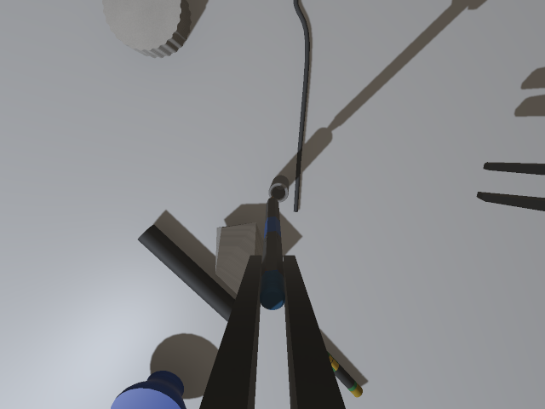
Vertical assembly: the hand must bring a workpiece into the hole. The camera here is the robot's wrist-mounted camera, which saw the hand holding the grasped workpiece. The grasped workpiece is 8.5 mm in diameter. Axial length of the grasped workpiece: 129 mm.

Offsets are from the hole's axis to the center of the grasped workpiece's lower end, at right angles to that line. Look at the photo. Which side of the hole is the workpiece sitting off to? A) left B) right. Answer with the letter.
A

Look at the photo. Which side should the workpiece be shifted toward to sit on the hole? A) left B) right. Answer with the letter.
B

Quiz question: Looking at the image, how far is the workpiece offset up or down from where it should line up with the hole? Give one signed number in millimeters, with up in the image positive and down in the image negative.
-2.9 mm

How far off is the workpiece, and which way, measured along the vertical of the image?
2.9 mm toward the bottom

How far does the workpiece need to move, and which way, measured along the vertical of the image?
2.9 mm toward the top

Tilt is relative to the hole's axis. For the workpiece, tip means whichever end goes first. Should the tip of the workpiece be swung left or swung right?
It should be swung right.

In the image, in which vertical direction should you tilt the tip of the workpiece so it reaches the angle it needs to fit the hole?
Down

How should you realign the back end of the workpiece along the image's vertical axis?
Tilt it up
